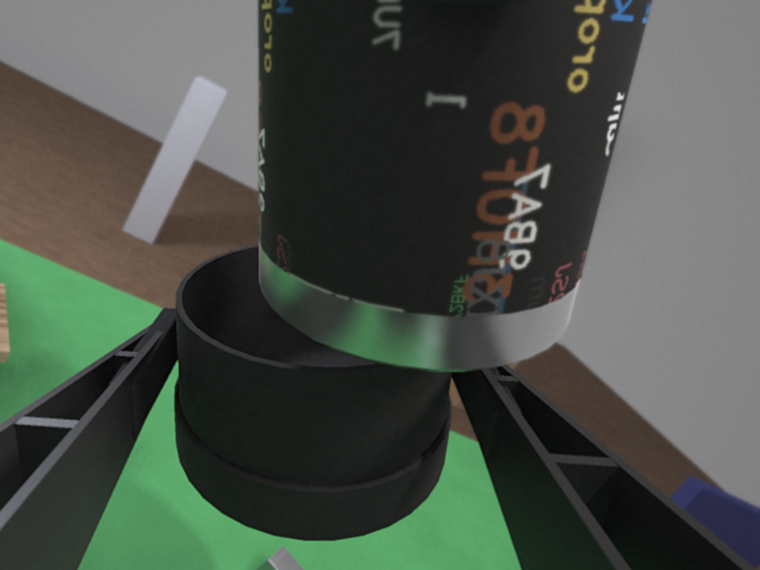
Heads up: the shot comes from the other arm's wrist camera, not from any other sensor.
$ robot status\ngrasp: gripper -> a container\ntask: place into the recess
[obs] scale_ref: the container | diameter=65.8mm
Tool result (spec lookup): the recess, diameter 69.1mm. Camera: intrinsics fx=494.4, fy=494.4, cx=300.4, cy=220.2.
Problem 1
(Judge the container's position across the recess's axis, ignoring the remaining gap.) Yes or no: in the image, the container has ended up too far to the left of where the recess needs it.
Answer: No
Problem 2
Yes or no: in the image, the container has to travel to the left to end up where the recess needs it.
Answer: Yes
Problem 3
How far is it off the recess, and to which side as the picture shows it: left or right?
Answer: 21 mm to the right
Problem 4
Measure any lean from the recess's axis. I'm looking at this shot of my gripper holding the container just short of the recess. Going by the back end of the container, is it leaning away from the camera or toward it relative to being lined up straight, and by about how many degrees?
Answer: Toward the camera, 3.1°
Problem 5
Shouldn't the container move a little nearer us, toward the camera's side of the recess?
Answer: No
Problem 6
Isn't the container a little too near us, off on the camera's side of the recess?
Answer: Yes
